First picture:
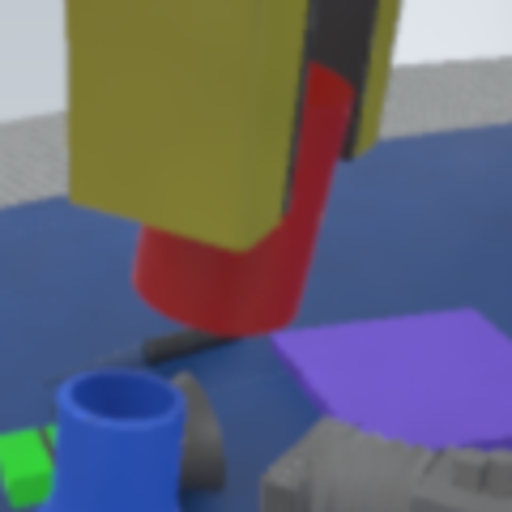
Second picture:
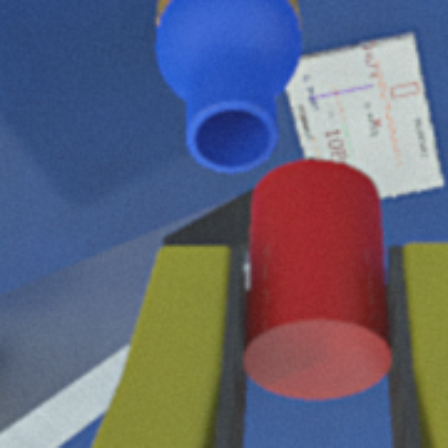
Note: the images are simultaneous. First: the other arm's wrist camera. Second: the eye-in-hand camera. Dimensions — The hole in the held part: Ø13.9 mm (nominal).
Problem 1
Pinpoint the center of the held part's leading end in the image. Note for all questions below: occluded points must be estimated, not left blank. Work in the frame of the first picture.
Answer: [215, 292]
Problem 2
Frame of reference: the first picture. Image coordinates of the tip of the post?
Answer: [122, 395]
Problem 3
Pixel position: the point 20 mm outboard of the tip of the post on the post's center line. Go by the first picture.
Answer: [137, 212]
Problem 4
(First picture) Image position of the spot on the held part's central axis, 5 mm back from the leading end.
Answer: [224, 251]
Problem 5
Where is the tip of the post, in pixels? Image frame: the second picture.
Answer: [232, 138]
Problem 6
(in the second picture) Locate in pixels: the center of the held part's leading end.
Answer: [316, 199]
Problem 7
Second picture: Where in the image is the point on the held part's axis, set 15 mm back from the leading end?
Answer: [317, 290]
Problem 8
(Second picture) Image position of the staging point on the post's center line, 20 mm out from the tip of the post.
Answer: [236, 239]
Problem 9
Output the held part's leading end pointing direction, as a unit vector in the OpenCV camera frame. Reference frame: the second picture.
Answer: [-0.03, -0.65, 0.76]
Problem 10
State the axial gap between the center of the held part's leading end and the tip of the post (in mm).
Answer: 9.3
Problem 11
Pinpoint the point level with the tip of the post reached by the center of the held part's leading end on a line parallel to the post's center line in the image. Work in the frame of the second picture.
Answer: [310, 156]
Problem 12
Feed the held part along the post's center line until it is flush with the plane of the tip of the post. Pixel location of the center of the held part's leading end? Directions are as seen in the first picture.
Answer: [206, 370]
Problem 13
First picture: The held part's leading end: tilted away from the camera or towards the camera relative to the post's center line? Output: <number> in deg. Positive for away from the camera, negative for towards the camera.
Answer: 8
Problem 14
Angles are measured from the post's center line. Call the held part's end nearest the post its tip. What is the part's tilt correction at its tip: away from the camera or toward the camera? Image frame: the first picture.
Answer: The tip needs 8° toward the camera.
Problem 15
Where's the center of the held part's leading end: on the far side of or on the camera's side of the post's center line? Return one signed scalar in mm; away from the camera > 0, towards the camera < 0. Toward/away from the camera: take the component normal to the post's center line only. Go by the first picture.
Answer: 8.5
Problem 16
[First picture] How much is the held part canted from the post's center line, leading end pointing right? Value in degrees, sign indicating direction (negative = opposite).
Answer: -5
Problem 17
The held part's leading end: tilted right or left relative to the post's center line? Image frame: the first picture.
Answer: left
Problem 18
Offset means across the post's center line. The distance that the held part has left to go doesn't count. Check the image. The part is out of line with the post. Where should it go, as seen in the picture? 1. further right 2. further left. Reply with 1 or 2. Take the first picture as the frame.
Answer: 2
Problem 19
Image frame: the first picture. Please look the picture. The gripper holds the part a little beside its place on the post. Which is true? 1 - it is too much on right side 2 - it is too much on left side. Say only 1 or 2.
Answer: 1
